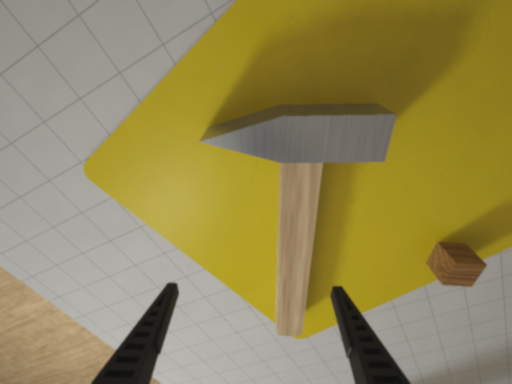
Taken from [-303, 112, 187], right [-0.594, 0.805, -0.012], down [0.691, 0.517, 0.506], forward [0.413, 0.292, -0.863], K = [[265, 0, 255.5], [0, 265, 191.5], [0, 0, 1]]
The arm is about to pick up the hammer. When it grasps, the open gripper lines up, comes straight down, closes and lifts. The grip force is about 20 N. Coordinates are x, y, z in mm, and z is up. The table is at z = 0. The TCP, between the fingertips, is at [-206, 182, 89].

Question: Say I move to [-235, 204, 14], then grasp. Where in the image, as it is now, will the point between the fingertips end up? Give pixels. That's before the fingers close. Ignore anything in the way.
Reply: [300, 201]

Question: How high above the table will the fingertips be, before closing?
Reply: 14 mm

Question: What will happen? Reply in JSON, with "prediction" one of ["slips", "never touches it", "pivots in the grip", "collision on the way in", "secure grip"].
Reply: {"prediction": "pivots in the grip"}
